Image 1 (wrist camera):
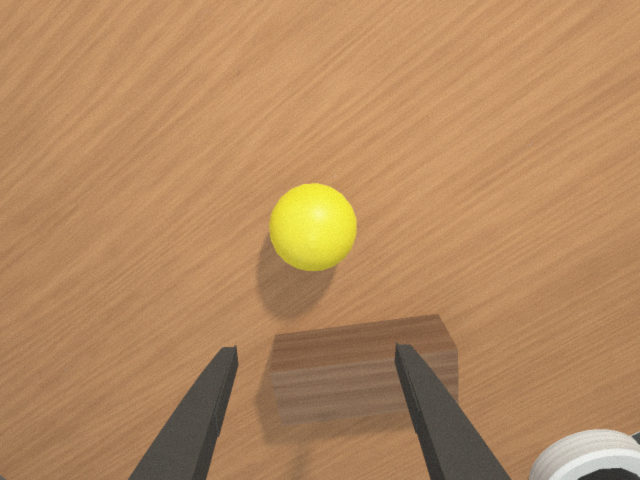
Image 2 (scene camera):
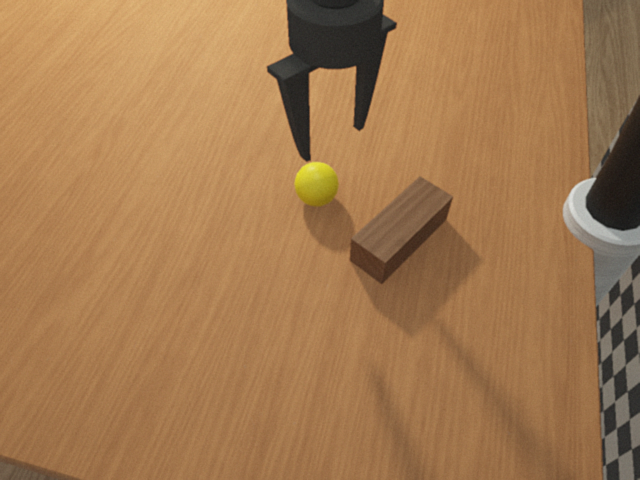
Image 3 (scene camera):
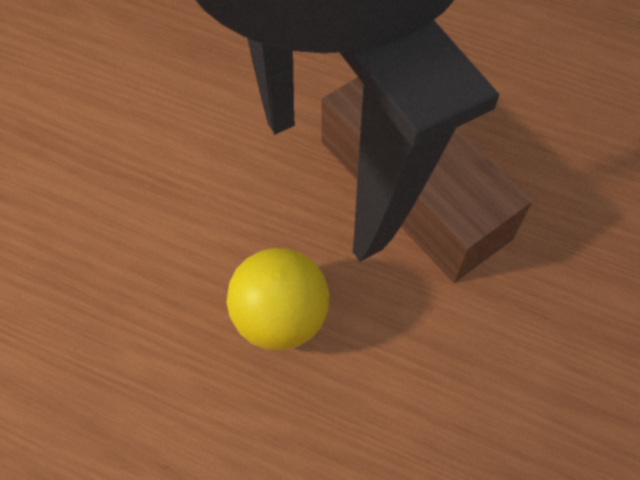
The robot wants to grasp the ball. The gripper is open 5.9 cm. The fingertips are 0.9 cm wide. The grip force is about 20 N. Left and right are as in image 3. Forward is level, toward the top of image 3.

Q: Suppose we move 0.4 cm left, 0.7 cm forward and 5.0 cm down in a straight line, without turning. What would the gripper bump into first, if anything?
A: Nothing
